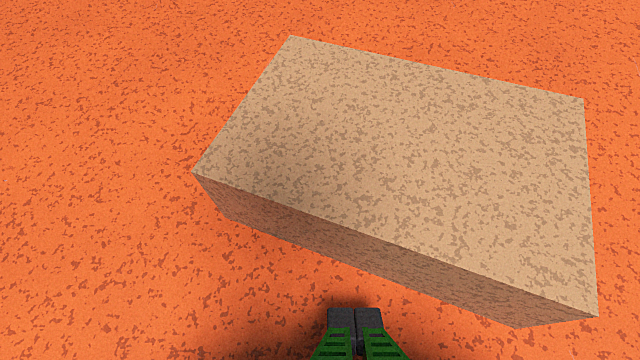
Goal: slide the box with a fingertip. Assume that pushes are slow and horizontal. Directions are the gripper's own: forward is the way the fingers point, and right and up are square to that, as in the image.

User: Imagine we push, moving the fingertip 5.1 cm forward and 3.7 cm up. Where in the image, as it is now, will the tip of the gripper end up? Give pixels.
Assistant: (347, 183)

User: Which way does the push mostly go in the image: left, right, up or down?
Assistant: up

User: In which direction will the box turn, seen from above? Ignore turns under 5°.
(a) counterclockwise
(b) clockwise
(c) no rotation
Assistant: b
